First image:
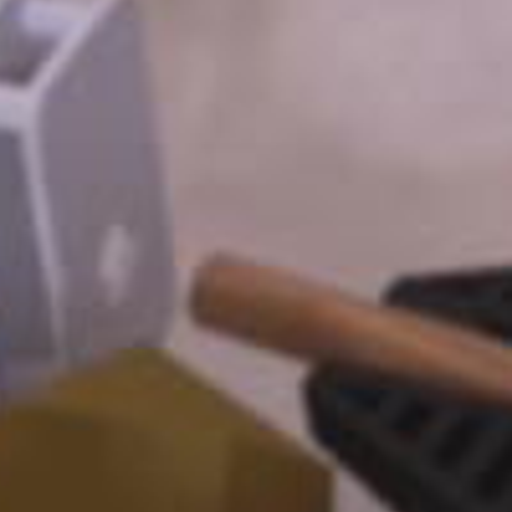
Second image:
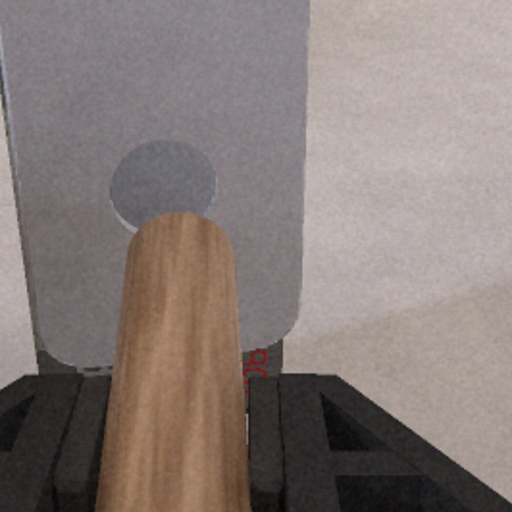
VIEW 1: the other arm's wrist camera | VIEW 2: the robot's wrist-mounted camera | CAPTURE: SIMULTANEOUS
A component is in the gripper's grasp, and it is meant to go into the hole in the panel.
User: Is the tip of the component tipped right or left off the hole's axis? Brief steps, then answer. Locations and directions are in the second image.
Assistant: Tip at (180, 258)
30 mm back along its center line: (175, 469)
If it were straight, that would be at (240, 459)
The difference has a component of 65.2 px left
At about 14.91 px/mm, that's 65.2 / 14.91 = 4.4 mm
Its rear end leans asin(4.4 / 30) = 8° that way, so its tip points right
Answer: Right
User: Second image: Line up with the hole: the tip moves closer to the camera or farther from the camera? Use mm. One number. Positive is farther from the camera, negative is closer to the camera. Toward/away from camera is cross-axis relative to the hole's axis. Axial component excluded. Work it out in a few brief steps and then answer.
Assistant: The second image: tip at (180, 258), hole at (164, 191)
The first image: tip at (206, 288), hole at (118, 261)
Let g be the gap along the axis, d the offset away from the second image's camera, and s the offset to the right in the second image
s ≈ -0.3 mm
In the second image it looks 6.2 mm out along the axis: 0.41 g + 0.91 d = 6.2
In the first image it looks 11.2 mm out along the axis: 0.92 g + 0.32 d + 0.23 s = 11.2
Solving: g = 11.7 mm, d = 1.5 mm
Answer: -1.5
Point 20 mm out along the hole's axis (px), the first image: (266, 291)
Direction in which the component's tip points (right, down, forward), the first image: [-0.88, -0.30, 0.37]
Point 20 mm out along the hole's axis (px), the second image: (193, 285)
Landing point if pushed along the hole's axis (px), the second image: (165, 206)
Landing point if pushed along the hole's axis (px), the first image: (120, 271)
